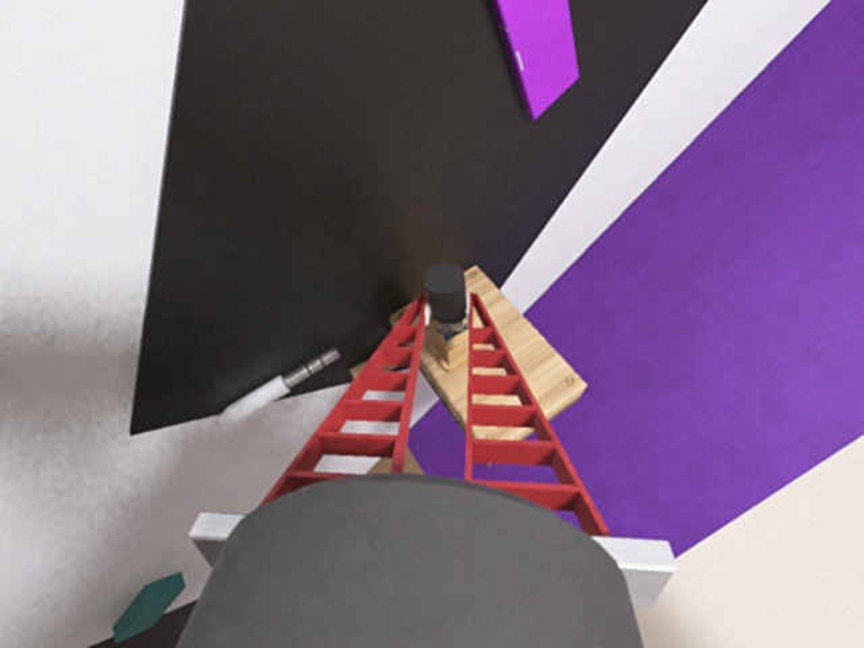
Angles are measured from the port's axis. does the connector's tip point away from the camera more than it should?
yes

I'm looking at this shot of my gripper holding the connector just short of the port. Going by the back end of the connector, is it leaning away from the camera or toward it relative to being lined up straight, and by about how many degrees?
Toward the camera, 5°

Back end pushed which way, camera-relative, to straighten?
Away from the camera.

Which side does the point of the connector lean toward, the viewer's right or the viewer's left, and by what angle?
The viewer's right, 2°

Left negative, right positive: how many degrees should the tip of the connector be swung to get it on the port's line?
-2°

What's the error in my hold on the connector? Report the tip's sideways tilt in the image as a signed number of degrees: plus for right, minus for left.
2°

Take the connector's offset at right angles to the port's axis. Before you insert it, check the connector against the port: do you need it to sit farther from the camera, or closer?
Closer

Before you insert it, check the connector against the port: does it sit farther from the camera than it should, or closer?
Farther

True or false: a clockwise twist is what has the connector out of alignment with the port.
True
